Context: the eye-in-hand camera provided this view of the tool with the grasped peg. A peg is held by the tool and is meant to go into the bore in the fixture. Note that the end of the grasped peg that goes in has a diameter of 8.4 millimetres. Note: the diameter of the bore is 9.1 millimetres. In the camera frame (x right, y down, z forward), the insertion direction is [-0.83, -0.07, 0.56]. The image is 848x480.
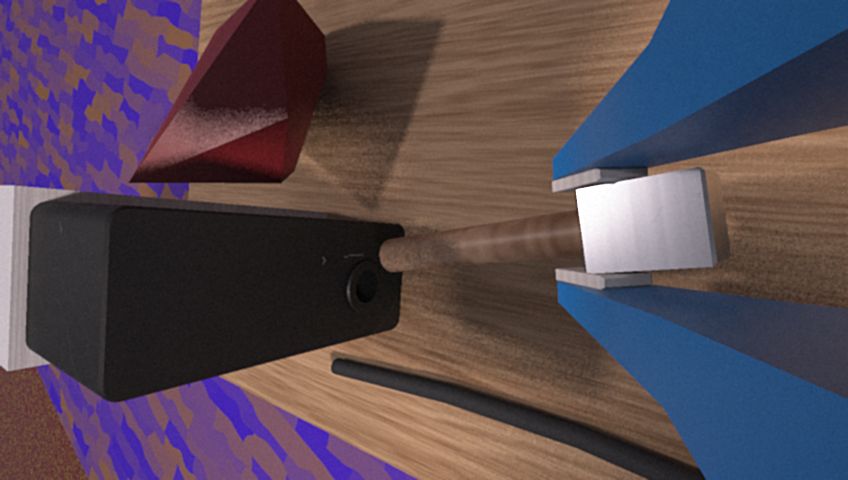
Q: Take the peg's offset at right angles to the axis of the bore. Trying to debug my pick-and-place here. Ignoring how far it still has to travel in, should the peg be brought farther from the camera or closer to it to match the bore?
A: Farther

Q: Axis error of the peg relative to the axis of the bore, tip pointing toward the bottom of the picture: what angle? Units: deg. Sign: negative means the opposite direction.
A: 9

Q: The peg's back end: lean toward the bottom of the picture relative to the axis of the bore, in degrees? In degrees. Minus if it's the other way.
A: -9

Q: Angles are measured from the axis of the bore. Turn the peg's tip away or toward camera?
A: toward

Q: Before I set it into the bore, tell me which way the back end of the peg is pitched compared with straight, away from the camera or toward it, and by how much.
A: Toward the camera by 10°
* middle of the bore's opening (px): (367, 286)
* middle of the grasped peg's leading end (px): (392, 255)
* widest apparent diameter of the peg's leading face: 33 px
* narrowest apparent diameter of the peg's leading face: 24 px
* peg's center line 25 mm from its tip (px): (470, 246)
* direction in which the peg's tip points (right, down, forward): [-0.73, 0.11, 0.67]

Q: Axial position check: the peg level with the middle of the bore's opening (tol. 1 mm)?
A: no
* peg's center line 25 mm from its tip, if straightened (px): (479, 265)
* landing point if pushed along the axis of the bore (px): (359, 251)
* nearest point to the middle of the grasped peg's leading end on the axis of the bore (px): (399, 292)
